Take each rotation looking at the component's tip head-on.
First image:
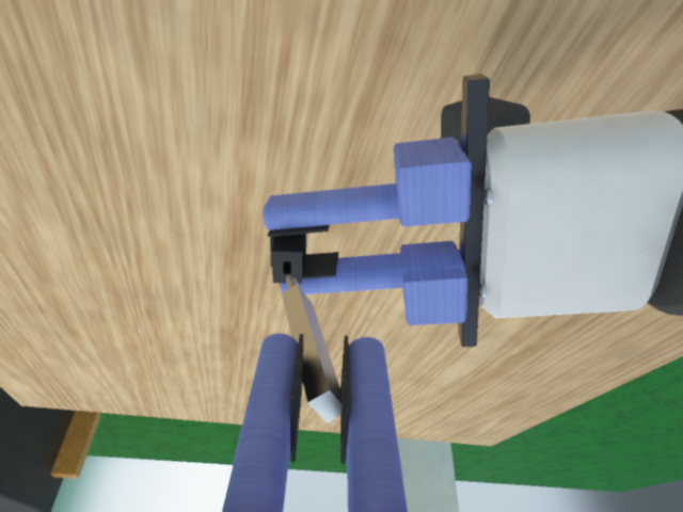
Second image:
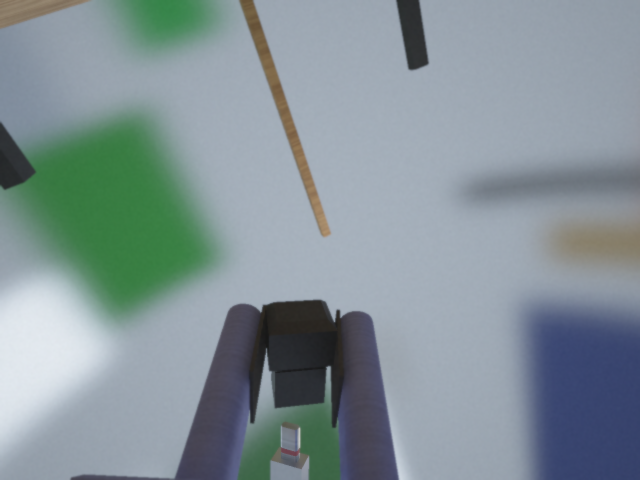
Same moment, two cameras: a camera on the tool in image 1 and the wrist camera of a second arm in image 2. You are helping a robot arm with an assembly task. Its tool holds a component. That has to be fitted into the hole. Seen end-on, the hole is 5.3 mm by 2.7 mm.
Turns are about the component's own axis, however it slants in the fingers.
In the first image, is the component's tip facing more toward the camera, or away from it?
away
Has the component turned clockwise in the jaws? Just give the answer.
yes
